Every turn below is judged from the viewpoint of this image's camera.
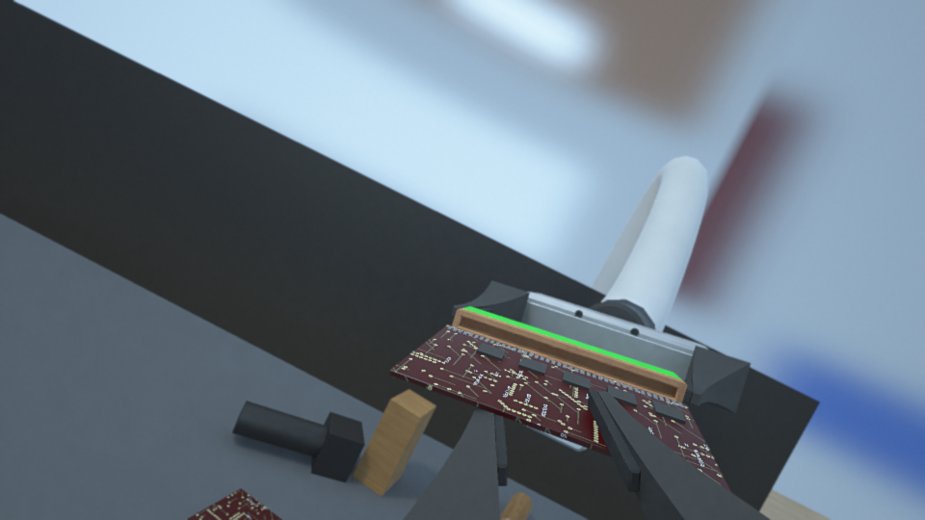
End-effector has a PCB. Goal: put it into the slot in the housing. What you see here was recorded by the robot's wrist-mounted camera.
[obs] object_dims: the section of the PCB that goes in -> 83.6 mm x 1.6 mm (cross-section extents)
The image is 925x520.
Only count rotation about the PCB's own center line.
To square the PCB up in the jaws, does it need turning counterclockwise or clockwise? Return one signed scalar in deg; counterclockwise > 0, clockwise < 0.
14

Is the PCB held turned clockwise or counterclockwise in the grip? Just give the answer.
Clockwise
